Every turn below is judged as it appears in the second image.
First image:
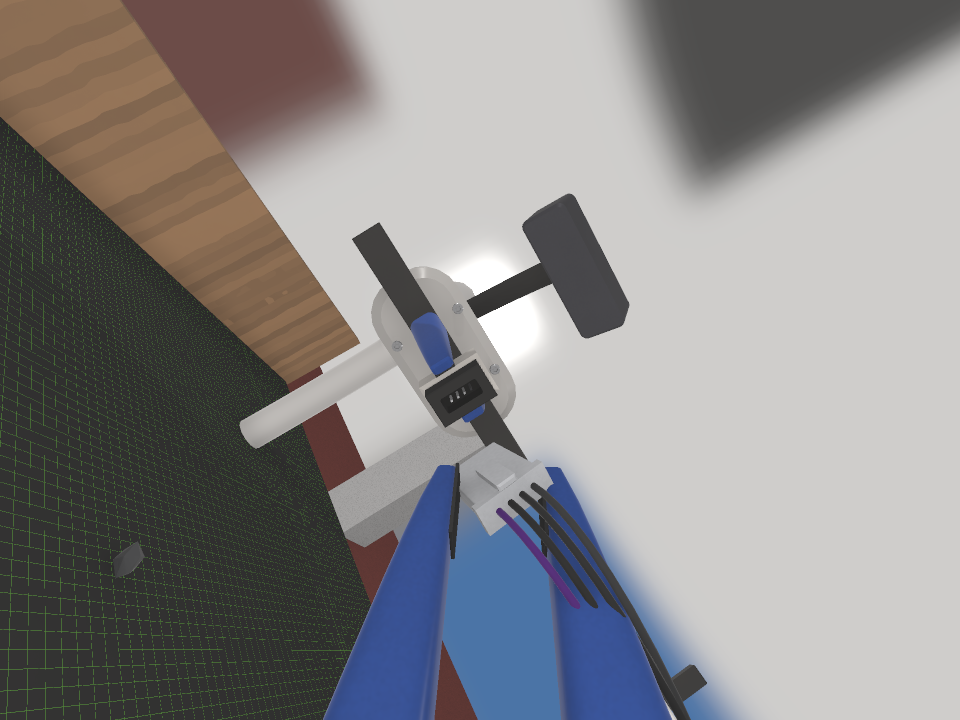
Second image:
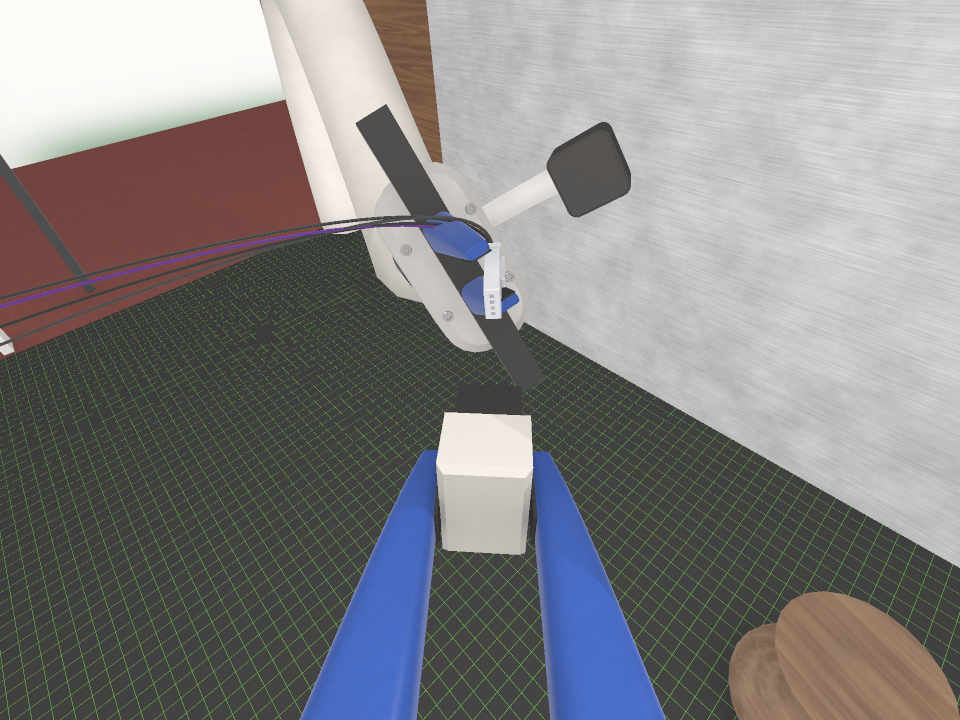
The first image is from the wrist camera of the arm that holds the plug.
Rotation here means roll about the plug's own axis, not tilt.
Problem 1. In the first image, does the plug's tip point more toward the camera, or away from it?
Away
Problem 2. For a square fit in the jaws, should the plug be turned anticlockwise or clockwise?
Anticlockwise
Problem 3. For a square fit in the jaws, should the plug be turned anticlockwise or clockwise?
Anticlockwise
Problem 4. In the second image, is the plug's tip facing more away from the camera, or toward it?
Toward
